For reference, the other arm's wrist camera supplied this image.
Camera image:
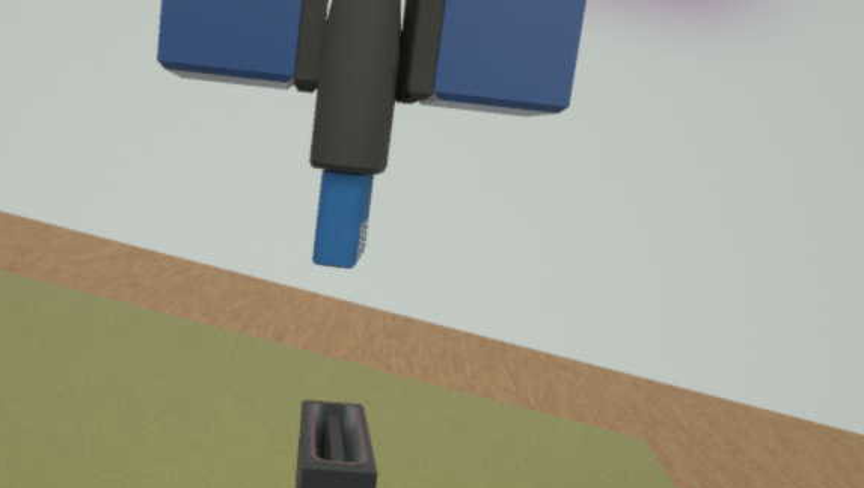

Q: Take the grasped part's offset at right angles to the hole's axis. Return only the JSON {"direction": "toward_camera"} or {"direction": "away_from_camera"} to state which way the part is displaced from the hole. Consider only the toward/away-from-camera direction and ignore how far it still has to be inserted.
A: {"direction": "away_from_camera"}
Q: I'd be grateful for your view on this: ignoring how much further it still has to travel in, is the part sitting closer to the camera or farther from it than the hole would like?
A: farther
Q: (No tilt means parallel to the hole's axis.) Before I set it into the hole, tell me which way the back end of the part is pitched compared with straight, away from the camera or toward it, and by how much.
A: Away from the camera by 2°
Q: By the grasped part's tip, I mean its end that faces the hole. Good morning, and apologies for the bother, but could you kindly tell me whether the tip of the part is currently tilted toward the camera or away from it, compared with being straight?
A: Toward
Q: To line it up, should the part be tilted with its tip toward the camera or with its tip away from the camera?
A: Tilt it 2° with its tip away from the camera.
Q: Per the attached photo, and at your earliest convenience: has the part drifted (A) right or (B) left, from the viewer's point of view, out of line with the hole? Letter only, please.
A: B
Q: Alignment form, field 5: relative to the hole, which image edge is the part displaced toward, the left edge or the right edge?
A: Left edge
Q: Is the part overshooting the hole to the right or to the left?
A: left
